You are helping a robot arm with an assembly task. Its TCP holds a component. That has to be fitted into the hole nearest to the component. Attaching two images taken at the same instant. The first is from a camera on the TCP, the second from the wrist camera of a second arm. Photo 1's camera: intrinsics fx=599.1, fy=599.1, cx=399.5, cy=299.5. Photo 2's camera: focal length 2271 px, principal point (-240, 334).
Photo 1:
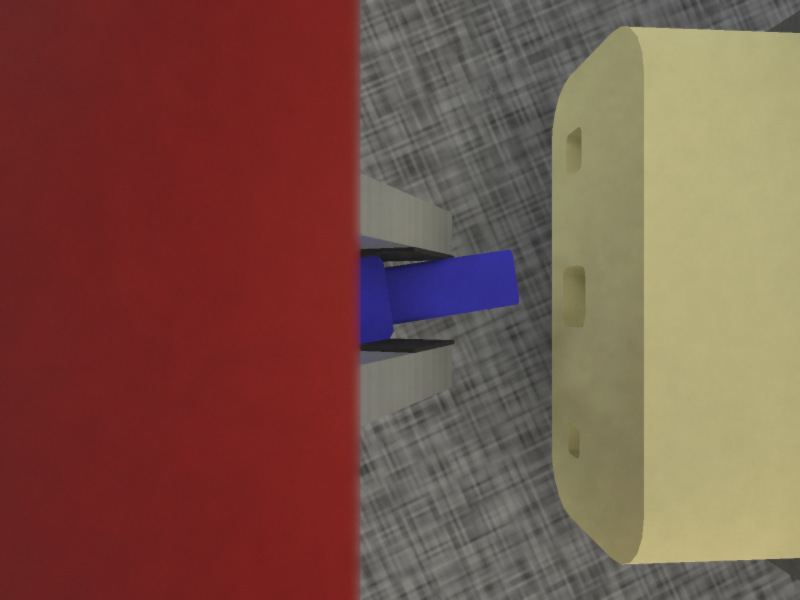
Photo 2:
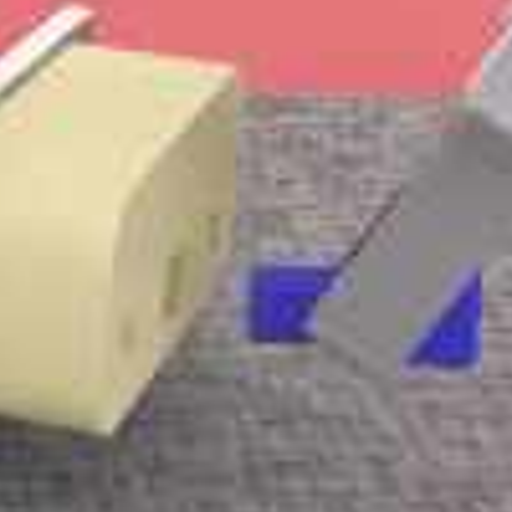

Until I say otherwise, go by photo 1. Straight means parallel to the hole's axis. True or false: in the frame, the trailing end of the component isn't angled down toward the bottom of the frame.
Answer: False
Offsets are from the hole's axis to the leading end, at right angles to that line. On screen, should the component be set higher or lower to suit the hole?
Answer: lower
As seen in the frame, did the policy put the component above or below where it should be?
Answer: Above
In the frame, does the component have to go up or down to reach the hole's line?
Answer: It has to go down in the frame.
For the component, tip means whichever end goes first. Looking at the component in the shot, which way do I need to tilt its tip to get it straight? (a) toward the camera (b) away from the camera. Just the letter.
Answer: a
